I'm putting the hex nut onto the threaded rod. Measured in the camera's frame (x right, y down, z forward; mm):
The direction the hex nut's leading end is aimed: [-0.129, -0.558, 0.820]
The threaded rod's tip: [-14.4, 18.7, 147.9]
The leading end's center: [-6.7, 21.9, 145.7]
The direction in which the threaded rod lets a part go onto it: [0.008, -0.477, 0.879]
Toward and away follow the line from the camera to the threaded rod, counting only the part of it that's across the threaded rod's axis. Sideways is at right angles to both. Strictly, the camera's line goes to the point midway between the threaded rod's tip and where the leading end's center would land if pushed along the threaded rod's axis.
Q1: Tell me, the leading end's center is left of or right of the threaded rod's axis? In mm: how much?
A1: Right, 7.9 mm
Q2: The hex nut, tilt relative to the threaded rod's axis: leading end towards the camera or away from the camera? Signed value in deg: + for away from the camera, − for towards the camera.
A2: -4.7
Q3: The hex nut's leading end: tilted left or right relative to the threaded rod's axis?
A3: Left
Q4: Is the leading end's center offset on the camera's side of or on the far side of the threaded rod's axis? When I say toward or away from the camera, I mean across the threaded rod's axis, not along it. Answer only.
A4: Far side
